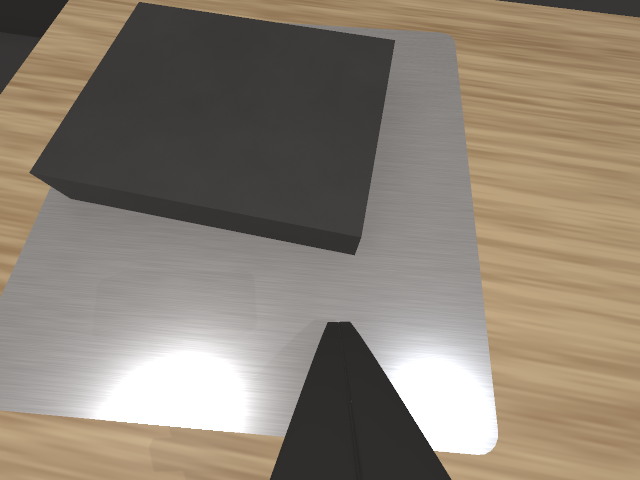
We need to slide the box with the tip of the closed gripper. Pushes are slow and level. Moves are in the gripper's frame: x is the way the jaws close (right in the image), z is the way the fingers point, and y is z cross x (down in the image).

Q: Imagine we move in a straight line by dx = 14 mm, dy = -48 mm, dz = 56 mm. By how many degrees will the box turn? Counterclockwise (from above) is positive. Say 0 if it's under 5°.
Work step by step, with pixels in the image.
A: The push goes from (338, 324) to (358, 188).
In the image, it goes mostly up.
The center of mass is at (237, 117).
The push's line passes right of the center of mass.
Pushing up, right of the center of mass, turns it counterclockwise.
Answer: 13

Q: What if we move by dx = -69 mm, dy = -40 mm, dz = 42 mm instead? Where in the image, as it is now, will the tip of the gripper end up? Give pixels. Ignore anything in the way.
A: (203, 213)
